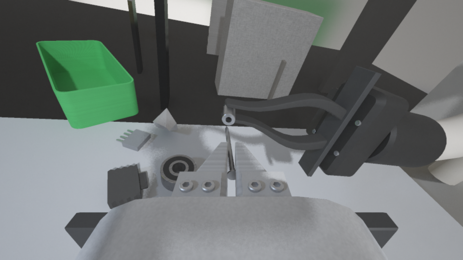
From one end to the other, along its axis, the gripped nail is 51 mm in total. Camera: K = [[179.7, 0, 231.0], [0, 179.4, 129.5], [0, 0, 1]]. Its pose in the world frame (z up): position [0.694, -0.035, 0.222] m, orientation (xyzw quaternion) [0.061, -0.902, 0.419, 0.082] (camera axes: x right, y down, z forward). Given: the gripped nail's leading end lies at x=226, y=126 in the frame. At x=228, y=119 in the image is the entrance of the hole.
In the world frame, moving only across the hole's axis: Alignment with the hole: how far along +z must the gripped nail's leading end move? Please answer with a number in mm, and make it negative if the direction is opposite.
3.2
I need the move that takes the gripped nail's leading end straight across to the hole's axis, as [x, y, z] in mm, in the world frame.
[-0.8, -0.5, 3.2]
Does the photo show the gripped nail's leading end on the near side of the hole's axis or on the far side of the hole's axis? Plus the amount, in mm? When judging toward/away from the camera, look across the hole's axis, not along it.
far side, 3.1 mm
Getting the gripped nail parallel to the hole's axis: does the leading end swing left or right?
right
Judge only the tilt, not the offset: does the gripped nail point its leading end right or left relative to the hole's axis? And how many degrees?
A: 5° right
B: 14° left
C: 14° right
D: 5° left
D
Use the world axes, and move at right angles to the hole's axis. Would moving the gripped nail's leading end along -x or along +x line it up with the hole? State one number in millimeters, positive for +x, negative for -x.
-0.8
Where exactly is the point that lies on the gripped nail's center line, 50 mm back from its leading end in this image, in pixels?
x=232, y=174
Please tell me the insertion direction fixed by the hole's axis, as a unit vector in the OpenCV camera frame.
[0.01, -0.52, 0.85]
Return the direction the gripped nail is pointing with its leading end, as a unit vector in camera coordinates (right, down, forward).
[-0.09, -0.49, 0.87]
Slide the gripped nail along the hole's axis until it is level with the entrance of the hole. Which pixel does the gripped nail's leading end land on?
x=226, y=123
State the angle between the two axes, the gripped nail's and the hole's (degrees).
6°
